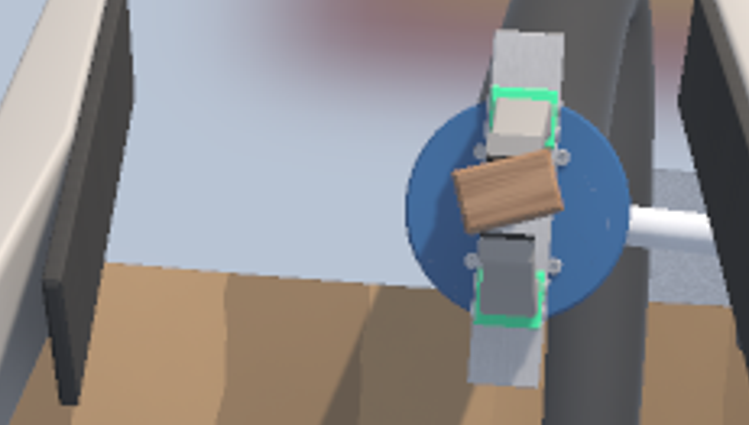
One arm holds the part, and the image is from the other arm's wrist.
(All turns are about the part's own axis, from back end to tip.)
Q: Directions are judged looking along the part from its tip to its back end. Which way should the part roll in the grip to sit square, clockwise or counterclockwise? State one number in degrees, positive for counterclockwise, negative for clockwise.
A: -18
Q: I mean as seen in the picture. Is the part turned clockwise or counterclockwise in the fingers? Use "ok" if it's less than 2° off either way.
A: Counterclockwise
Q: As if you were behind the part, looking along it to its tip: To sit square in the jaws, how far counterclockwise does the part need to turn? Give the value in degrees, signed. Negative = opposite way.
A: 18
